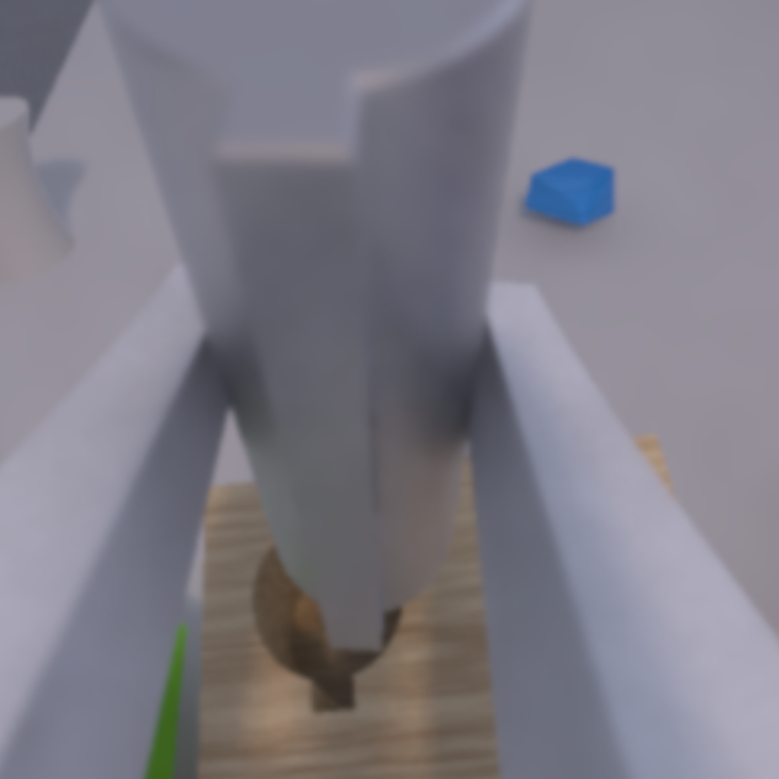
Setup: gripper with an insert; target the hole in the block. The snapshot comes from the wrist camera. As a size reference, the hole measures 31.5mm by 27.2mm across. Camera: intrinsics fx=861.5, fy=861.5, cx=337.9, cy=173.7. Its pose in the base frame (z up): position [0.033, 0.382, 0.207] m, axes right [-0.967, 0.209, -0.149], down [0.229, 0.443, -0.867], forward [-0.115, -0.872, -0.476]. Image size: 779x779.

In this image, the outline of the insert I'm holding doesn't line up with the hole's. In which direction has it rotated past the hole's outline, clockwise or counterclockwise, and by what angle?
Clockwise, 8°.
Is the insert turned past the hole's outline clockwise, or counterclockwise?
clockwise
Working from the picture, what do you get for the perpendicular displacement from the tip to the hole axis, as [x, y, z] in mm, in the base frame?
[10.6, 0.7, -1.2]
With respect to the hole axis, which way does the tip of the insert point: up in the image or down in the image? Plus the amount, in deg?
Down, 3°
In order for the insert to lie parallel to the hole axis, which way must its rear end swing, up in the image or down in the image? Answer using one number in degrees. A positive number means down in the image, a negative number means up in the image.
3
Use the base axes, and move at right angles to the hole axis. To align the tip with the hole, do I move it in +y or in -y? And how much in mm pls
+y, 0.7 mm
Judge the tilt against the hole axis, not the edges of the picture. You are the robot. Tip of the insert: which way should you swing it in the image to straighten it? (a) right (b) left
a
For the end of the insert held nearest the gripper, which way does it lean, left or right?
right
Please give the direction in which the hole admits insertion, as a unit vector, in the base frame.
[-0.08, -0.39, -0.92]
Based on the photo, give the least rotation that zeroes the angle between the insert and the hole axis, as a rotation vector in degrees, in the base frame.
[-2, 5, -2]
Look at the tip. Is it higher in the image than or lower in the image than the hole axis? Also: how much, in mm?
Higher, 3.7 mm
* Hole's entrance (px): (327, 593)
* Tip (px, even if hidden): (362, 517)
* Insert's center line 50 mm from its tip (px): (349, 353)
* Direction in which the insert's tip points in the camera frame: [0.05, 0.65, 0.76]
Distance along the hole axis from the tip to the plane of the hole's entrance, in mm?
Hard to tell when looking along the axis: about 20 to 38 mm. A look from the side would settle it.
